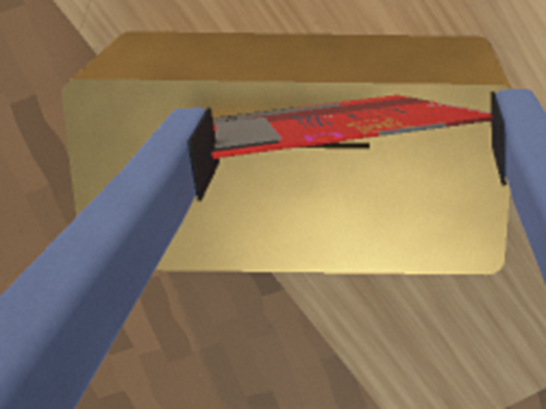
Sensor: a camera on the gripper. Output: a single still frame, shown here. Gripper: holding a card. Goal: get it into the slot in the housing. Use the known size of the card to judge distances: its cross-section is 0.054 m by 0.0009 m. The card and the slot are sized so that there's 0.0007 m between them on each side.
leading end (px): (308, 107)
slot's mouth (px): (282, 144)
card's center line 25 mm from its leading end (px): (319, 113)
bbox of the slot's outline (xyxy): [195, 140, 368, 149]
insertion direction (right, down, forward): [0.00, -0.31, 0.95]
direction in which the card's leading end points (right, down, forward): [-0.20, 0.02, 0.98]
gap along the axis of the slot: 13.6 mm
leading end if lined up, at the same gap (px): (276, 164)
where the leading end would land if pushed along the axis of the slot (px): (312, 90)
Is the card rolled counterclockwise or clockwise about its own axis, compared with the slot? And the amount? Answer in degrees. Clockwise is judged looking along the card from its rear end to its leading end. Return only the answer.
5 deg counterclockwise
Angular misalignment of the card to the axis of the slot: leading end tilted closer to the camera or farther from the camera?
farther
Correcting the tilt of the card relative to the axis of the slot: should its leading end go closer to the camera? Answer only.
yes
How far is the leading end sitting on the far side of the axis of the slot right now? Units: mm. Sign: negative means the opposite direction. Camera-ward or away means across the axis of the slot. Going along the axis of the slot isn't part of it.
-20.4
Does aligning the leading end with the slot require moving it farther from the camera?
yes
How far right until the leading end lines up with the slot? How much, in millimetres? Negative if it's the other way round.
-5.0
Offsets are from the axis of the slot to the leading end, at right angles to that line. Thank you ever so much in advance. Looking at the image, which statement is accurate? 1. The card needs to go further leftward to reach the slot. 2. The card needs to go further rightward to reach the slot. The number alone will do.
1
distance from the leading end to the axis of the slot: 21.0 mm
